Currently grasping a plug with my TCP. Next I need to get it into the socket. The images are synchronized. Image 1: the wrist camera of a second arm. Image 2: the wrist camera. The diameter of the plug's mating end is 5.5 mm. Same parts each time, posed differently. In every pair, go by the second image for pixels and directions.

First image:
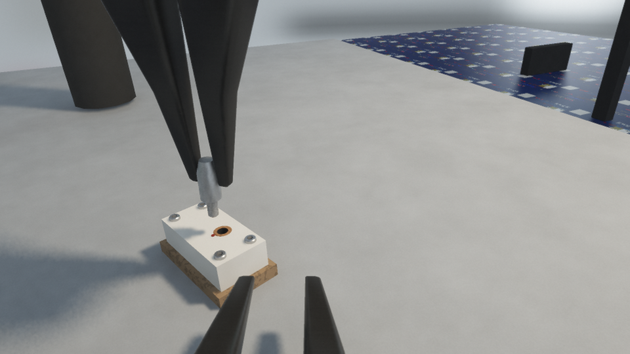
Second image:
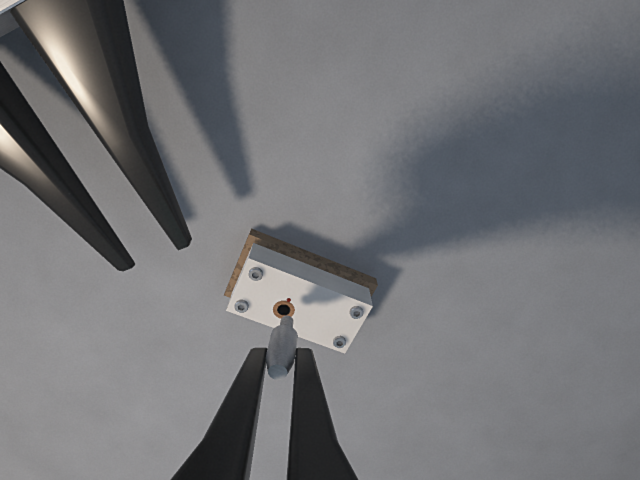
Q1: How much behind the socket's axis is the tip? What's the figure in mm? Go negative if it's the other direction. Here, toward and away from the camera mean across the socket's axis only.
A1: -2
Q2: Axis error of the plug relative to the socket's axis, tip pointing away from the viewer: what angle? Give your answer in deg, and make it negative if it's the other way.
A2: 0
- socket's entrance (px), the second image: (283, 309)
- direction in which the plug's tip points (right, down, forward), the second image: [0.04, -0.42, 0.91]

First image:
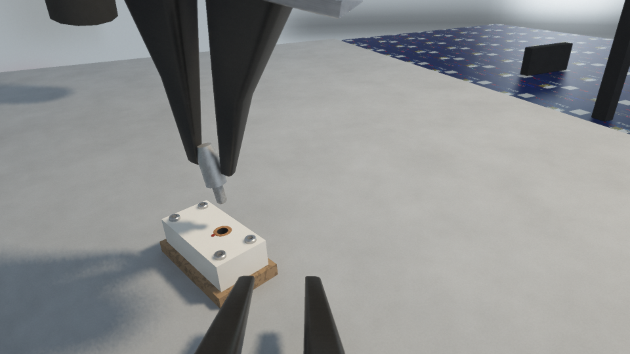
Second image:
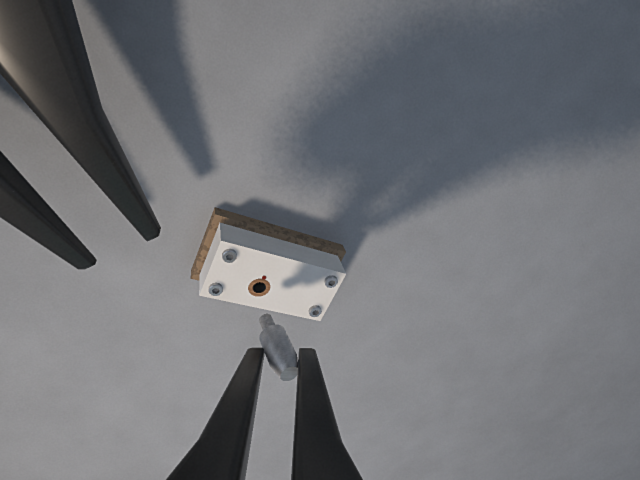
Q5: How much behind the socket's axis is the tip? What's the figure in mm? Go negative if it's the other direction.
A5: 4
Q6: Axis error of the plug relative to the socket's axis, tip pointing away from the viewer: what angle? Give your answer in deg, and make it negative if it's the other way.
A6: -1
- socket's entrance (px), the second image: (259, 287)
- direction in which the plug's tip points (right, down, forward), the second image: [-0.38, -0.49, 0.79]

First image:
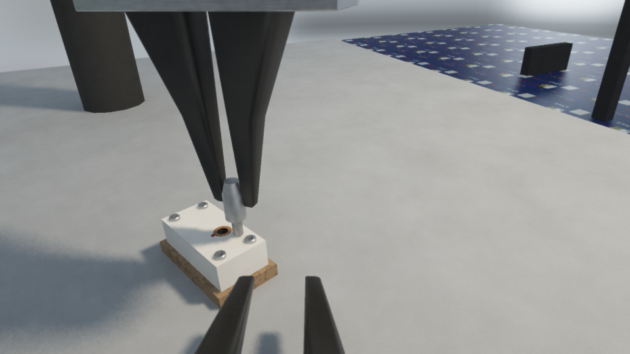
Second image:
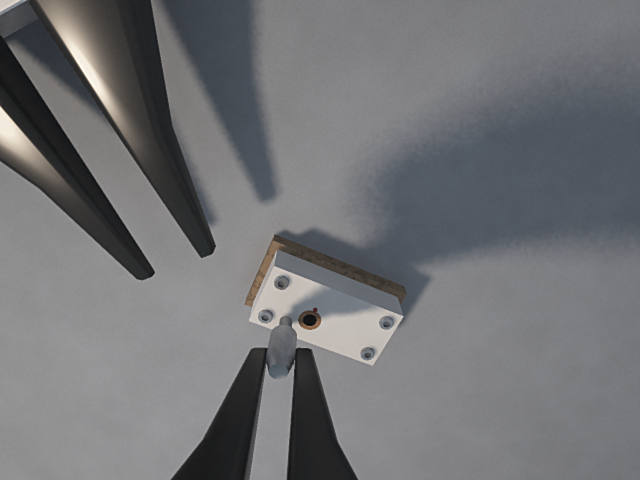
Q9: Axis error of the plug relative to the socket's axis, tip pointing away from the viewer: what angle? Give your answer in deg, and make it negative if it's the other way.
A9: 0
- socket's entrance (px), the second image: (309, 320)
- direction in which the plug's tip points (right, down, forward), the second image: [0.02, -0.40, 0.91]

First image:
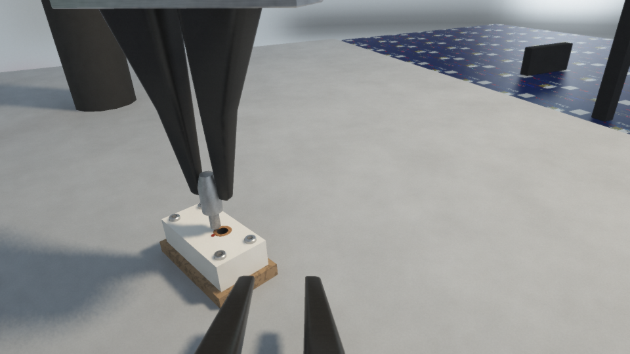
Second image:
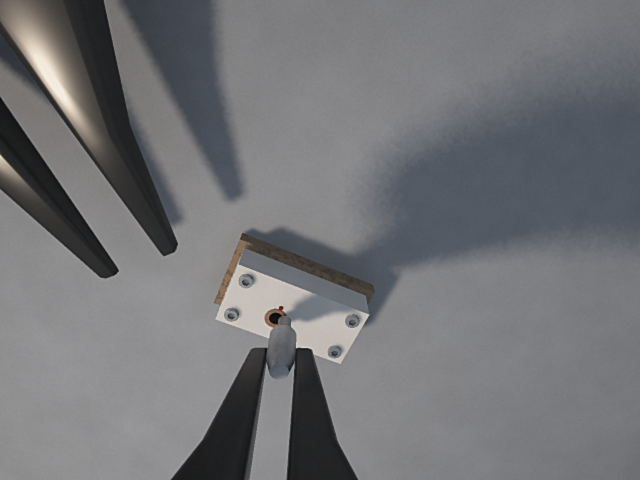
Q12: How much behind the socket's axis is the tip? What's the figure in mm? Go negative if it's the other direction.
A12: -1
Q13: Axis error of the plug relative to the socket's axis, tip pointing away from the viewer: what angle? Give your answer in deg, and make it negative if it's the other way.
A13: 0
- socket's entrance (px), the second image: (275, 318)
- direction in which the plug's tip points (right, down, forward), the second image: [-0.01, -0.41, 0.91]

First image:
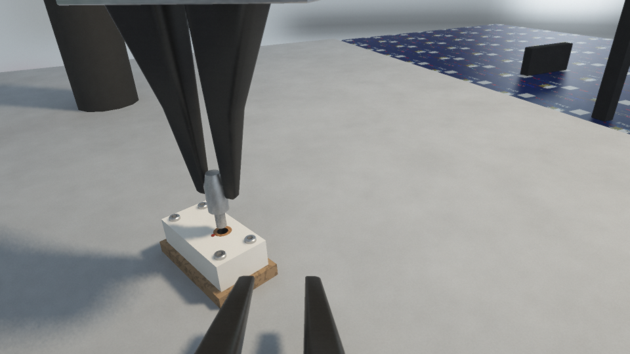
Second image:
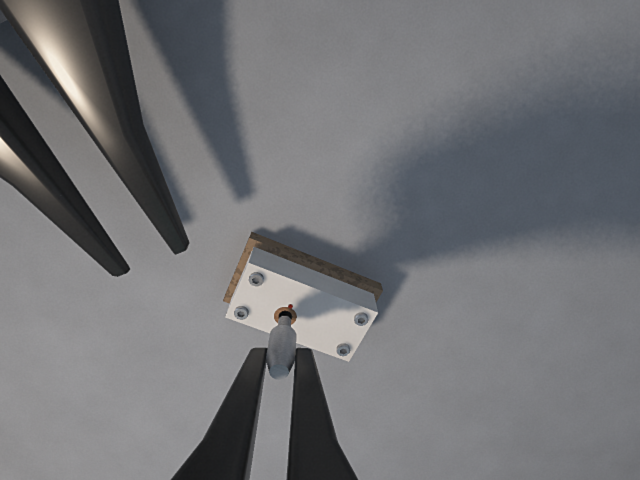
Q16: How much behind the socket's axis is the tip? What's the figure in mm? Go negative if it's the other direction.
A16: 0
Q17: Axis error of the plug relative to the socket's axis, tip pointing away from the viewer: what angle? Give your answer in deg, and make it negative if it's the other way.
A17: 0
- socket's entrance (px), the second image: (285, 316)
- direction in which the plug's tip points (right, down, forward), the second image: [-0.01, -0.41, 0.91]
